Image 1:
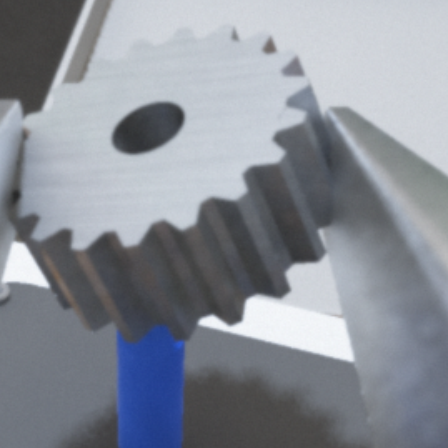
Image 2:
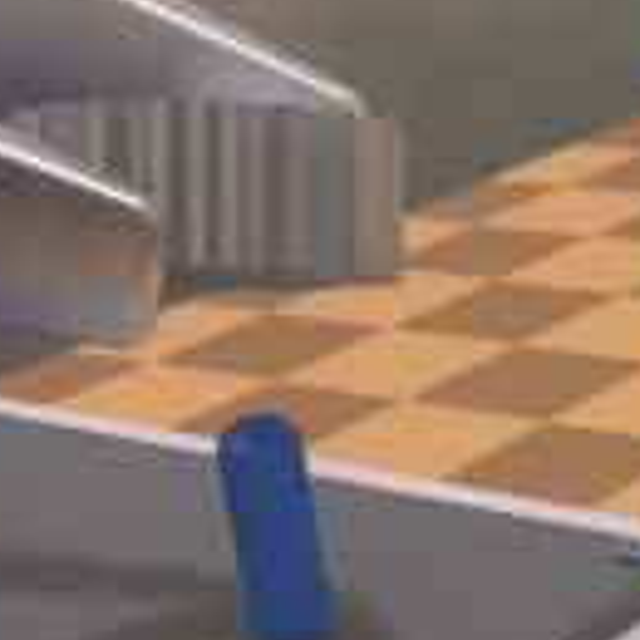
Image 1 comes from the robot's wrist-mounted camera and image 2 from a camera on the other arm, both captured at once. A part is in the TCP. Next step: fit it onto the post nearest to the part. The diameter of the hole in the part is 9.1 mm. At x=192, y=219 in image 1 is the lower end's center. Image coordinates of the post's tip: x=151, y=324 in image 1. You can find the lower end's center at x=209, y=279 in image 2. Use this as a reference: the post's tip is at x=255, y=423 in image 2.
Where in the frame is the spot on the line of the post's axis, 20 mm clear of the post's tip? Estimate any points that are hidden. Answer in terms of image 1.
x=151, y=204

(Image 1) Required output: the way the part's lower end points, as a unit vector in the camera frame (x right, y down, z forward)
[0.39, 0.76, 0.52]

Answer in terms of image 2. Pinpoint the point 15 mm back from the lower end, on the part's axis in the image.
x=208, y=125

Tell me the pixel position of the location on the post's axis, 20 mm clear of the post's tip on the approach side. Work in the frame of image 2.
x=221, y=235

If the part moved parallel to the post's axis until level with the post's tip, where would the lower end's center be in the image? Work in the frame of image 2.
x=239, y=440

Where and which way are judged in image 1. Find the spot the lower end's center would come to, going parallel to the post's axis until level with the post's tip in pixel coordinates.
x=189, y=320

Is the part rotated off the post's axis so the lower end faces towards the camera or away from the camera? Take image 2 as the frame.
towards

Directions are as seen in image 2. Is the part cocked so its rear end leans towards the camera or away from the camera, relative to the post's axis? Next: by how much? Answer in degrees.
away, 19 deg

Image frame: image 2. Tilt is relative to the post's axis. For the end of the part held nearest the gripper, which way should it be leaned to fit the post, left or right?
left

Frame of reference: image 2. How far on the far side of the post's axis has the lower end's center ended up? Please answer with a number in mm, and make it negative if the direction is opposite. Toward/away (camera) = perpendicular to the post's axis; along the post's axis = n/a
-4.6

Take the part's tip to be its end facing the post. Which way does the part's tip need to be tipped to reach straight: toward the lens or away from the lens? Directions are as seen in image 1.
Toward the lens, by 2°.

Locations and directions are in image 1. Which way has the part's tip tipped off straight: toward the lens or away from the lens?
Away from the lens, by 2°.
